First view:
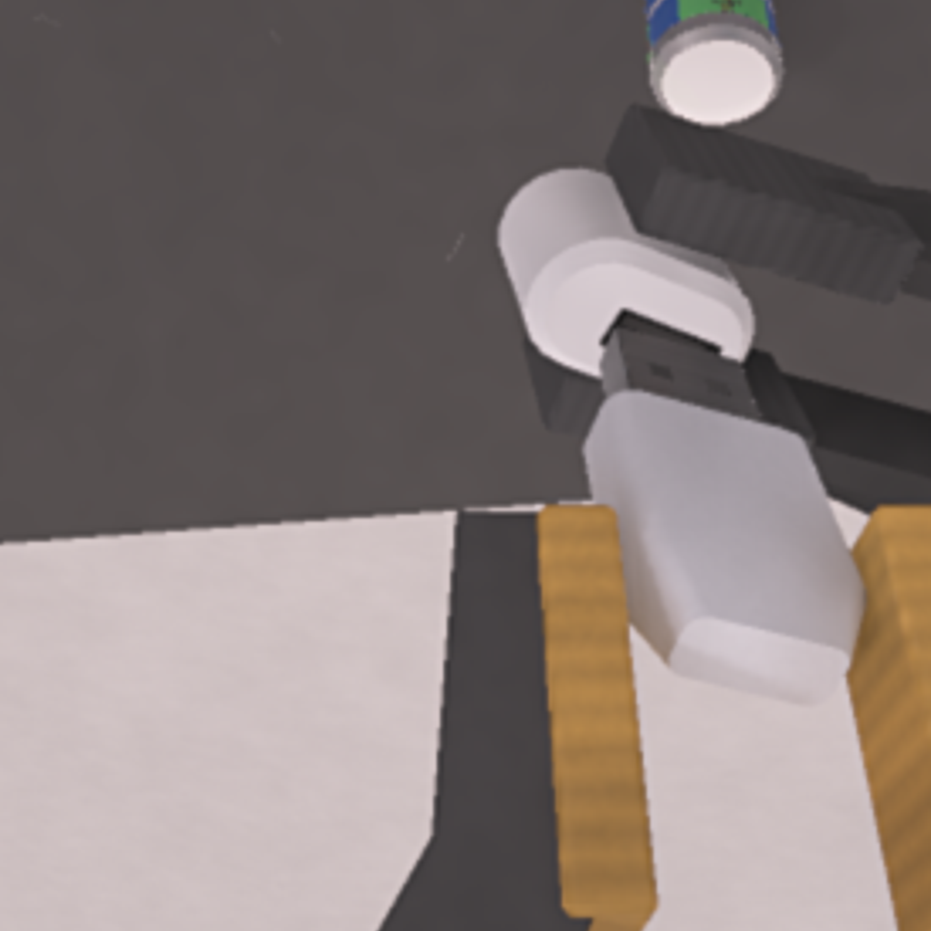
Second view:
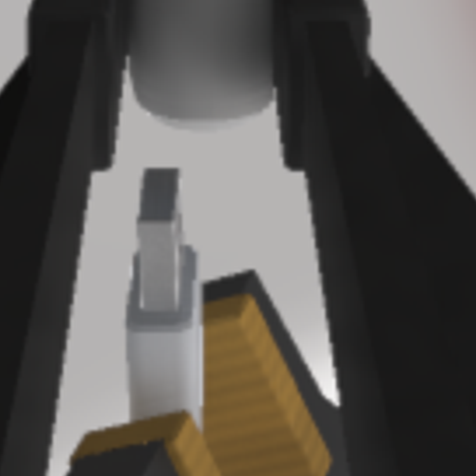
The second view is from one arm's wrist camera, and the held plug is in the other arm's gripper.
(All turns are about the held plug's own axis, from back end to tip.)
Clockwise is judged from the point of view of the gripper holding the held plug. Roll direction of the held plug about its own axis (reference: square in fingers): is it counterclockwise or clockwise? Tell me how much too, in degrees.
clockwise, 17 degrees
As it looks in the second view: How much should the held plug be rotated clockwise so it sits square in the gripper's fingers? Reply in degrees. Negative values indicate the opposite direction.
17
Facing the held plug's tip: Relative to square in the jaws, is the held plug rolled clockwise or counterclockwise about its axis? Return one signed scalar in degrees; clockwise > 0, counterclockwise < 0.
-17
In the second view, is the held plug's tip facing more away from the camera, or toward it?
toward
